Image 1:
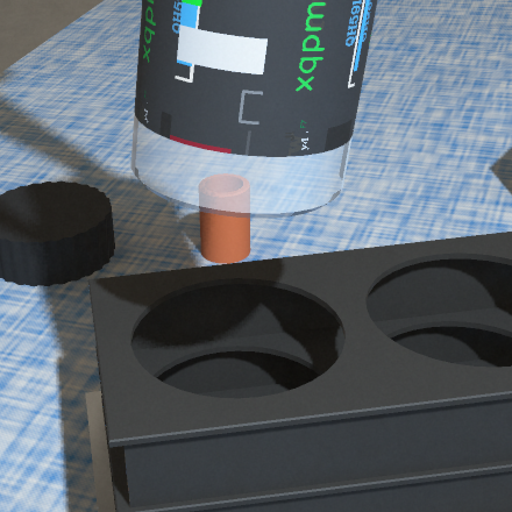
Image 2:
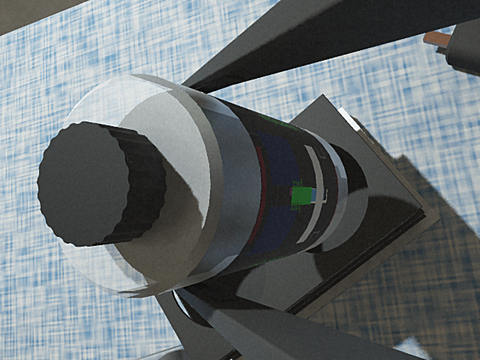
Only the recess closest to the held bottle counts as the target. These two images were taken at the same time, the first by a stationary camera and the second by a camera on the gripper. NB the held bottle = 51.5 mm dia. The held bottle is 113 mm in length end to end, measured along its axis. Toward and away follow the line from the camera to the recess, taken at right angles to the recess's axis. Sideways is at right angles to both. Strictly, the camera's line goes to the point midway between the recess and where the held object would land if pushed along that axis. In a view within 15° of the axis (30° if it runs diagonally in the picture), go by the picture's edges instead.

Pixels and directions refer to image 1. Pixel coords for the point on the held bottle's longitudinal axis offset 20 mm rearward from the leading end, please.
(245, 98)

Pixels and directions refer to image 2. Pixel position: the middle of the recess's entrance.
(310, 196)

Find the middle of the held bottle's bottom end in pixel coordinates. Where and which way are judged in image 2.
(287, 190)

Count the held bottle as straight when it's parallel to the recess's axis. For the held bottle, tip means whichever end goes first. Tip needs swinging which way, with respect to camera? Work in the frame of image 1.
Away from the camera.

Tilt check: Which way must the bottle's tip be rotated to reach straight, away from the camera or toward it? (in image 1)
The tip must be rotated 4.9° away from the camera.

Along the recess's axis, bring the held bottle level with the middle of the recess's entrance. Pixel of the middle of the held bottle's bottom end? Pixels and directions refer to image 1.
(237, 324)

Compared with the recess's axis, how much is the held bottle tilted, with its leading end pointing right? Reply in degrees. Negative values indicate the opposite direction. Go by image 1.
-7.7

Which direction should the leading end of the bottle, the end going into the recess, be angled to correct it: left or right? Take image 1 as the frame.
right

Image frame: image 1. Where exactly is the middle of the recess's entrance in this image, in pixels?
(236, 333)

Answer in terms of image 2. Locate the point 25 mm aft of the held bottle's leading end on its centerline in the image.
(262, 189)

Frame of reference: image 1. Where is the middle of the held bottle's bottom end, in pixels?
(235, 179)

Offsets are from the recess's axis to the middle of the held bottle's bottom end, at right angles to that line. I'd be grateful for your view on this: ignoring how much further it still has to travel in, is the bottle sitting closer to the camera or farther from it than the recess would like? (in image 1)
farther

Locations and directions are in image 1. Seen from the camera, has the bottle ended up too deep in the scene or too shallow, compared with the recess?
Too deep

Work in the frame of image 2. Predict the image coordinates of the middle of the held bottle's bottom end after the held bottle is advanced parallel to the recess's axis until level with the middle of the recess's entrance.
(313, 203)

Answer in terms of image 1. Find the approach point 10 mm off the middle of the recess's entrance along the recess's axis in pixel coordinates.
(236, 301)

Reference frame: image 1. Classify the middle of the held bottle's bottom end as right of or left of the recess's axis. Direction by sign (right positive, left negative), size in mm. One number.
0.3
